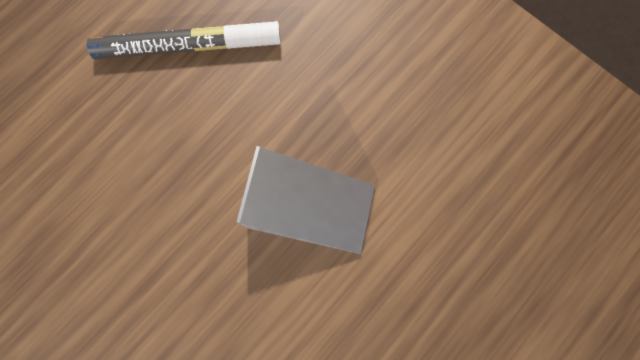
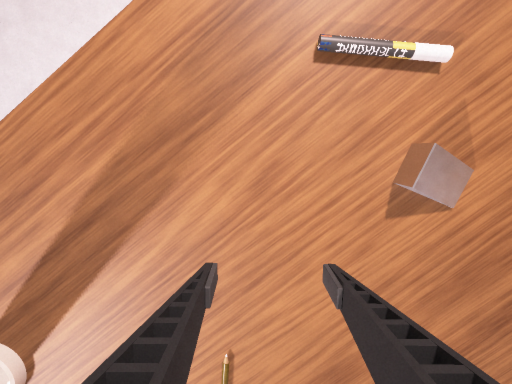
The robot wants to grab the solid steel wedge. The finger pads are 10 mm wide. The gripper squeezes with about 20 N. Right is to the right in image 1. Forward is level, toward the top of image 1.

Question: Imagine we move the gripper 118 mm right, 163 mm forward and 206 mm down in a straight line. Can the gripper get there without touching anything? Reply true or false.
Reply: false
